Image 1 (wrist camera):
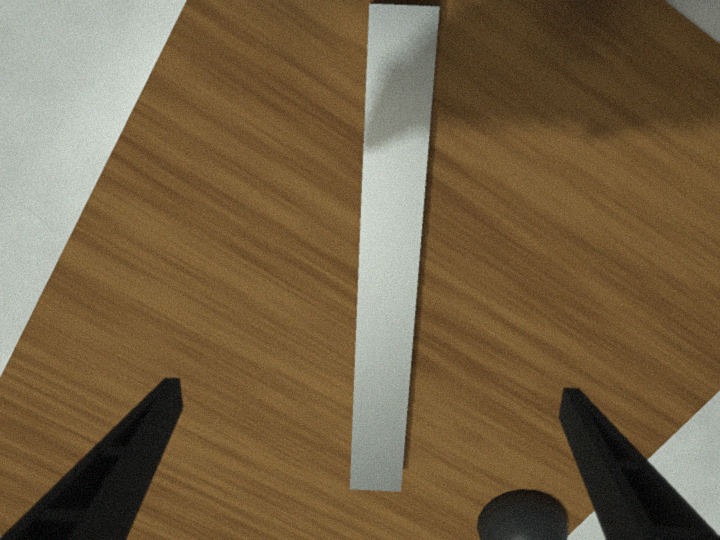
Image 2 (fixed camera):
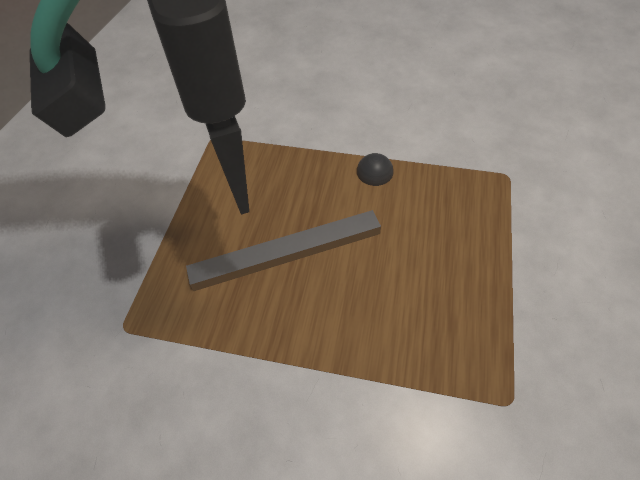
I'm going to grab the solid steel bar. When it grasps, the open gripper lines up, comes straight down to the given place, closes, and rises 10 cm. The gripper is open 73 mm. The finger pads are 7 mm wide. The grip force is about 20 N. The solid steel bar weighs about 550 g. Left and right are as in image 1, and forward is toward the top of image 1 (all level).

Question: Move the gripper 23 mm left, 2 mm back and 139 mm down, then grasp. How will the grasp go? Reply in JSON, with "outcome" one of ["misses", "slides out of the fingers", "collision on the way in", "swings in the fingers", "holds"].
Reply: {"outcome": "collision on the way in"}

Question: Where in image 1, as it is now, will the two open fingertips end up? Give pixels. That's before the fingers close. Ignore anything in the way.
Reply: (225, 198) and (409, 201)

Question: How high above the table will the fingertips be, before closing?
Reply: 3 mm

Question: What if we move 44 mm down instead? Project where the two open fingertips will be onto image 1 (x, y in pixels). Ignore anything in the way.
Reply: (229, 296) and (514, 302)

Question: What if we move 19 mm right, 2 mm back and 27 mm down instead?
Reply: (295, 335) and (611, 342)

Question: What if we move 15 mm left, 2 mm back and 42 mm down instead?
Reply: (169, 304) and (455, 311)
